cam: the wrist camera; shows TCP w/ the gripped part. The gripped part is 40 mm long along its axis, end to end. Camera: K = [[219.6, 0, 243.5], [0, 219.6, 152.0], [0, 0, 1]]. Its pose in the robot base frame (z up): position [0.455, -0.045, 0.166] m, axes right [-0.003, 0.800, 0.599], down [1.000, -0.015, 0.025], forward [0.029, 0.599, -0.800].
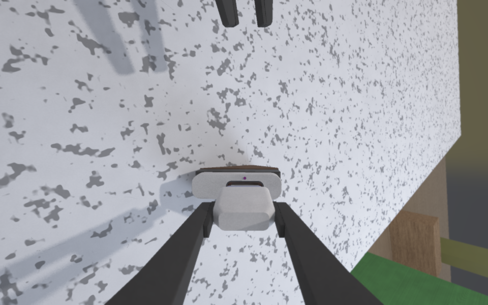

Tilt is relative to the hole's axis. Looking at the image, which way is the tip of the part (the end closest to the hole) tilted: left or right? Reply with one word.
left
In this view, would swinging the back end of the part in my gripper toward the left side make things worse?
No
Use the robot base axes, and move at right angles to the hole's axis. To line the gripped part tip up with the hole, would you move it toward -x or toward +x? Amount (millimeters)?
0 mm
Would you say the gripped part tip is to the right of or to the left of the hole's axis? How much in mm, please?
0 mm
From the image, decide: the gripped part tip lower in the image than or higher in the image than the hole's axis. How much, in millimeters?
0 mm
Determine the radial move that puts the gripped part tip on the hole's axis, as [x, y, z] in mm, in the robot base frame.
[0.1, 0.1, 0.1]
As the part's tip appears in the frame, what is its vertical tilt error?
Tip tilted up
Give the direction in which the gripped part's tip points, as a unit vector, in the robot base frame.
[-0.16, 0.59, -0.79]
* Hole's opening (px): (244, 186)
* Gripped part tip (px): (244, 190)
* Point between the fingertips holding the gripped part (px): (244, 206)
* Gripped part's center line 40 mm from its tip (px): (244, 221)
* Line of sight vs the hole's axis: 11 degrees
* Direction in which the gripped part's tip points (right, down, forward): [0.00, -0.19, 0.98]
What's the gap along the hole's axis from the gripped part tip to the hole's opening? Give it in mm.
Can't tell exactly from nearly end-on: probably 6 to 22 mm. A side view would settle it.
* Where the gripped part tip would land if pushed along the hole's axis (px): (244, 186)
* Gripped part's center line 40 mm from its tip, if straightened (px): (240, 207)
